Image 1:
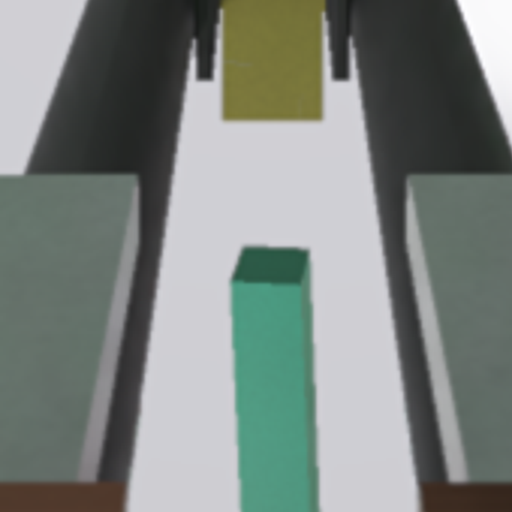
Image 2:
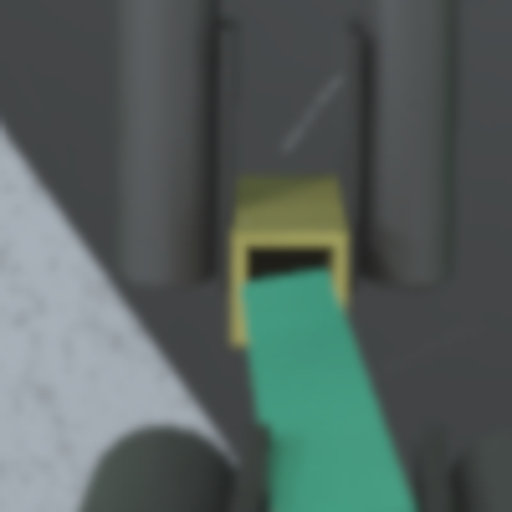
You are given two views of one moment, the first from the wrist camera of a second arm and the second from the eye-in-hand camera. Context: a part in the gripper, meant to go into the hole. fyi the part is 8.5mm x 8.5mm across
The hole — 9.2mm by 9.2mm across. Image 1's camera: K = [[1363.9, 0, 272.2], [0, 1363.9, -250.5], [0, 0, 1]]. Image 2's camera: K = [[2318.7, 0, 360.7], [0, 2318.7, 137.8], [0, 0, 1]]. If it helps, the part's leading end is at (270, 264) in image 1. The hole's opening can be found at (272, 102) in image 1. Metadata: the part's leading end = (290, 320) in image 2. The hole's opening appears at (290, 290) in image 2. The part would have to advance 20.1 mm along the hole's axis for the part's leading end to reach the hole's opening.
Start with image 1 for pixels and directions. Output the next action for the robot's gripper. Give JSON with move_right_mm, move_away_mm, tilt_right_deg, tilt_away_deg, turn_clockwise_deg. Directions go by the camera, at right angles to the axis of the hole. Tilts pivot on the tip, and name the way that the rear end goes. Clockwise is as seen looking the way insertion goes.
{"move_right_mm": 0.2, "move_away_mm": 1.4, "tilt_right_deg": -2, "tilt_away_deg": 1, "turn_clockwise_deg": 9}
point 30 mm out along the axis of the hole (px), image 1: (272, 333)
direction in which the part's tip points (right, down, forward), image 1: [-0.04, -0.99, -0.15]
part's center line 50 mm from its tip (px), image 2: (325, 462)
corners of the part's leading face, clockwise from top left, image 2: (239, 284), (328, 269), (341, 356), (253, 371)
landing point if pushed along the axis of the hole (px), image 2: (288, 276)
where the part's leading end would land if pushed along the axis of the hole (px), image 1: (270, 107)
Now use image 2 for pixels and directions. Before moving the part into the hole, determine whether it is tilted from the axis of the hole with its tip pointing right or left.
left
